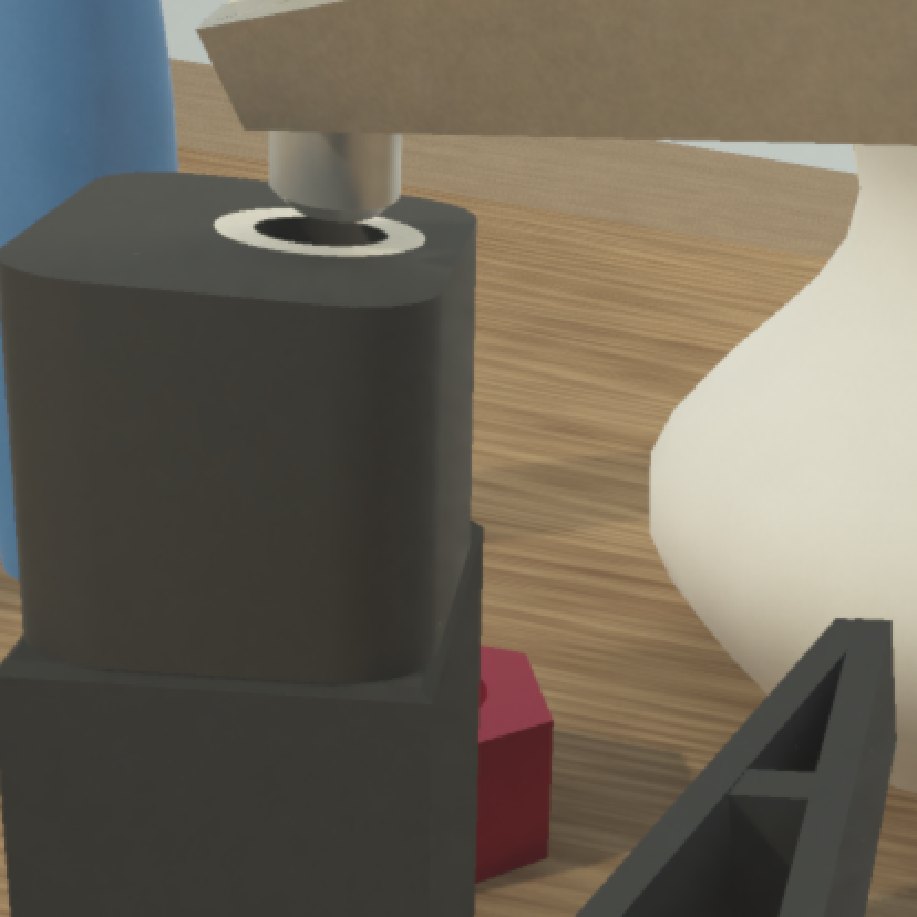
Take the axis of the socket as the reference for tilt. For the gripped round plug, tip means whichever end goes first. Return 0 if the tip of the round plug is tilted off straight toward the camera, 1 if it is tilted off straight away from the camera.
1

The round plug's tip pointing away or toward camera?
away

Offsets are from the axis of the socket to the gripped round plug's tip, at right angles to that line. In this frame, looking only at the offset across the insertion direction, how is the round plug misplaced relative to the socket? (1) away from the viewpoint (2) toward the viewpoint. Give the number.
2

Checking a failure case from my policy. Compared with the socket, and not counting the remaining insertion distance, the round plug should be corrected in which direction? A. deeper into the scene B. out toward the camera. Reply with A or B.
A

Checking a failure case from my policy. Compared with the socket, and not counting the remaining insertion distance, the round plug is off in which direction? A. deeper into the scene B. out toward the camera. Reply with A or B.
B

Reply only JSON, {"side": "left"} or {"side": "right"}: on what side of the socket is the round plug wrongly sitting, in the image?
{"side": "right"}

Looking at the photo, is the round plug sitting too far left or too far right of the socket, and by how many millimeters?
Too far right, 1 mm

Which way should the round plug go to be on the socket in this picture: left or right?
left
